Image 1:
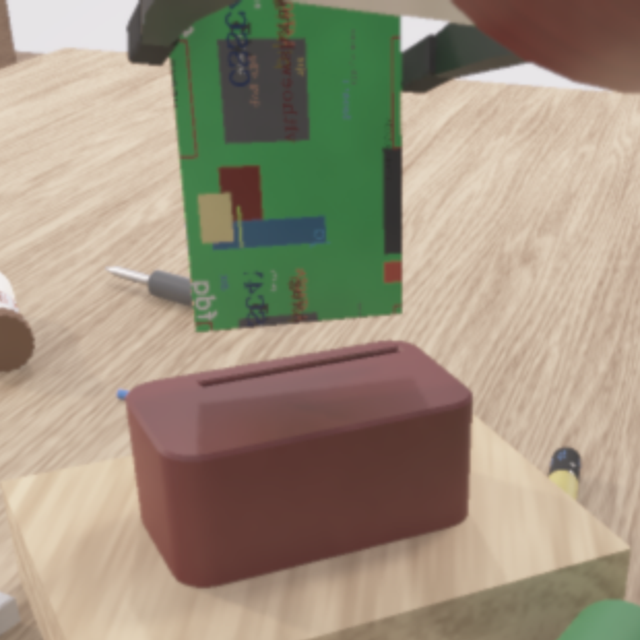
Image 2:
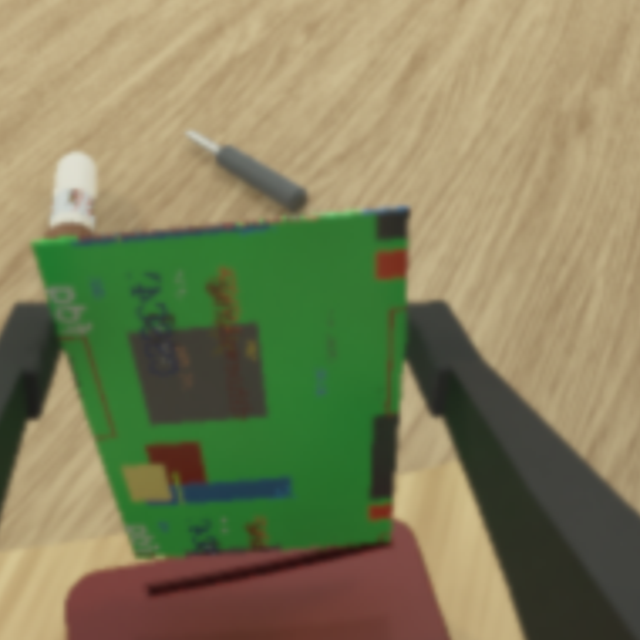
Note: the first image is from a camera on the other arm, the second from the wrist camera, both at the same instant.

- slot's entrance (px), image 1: (304, 365)
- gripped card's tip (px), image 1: (301, 323)
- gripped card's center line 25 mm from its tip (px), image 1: (297, 224)
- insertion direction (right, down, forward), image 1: [-0.03, 0.84, 0.54]
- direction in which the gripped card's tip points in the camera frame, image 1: [-0.02, 0.87, 0.49]
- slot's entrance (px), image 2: (269, 567)
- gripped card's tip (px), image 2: (262, 550)
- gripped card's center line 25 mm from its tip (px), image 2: (253, 483)
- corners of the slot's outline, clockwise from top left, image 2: (146, 585), (388, 535), (391, 544), (147, 596)
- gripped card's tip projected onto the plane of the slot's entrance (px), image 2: (266, 576)
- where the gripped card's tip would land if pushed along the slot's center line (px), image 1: (303, 369)
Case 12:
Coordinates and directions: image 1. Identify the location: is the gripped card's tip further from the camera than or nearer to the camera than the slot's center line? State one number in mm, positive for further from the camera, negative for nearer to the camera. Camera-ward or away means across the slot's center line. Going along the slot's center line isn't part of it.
-2
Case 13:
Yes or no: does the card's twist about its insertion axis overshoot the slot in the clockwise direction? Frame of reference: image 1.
Yes
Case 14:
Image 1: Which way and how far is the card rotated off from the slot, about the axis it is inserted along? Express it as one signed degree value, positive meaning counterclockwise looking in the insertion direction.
-8°
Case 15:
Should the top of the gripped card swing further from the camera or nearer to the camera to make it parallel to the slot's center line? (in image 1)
nearer
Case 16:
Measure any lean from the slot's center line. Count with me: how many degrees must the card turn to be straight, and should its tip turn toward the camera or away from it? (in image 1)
4 degrees, away from the camera.
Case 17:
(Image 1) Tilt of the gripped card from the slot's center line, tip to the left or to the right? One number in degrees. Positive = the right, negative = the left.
0
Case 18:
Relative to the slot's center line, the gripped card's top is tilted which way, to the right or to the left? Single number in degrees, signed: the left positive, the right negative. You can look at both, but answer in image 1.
0
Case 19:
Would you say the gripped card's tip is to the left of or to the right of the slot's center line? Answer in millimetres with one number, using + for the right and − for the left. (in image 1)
0
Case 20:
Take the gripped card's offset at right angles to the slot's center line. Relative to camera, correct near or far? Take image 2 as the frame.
Far
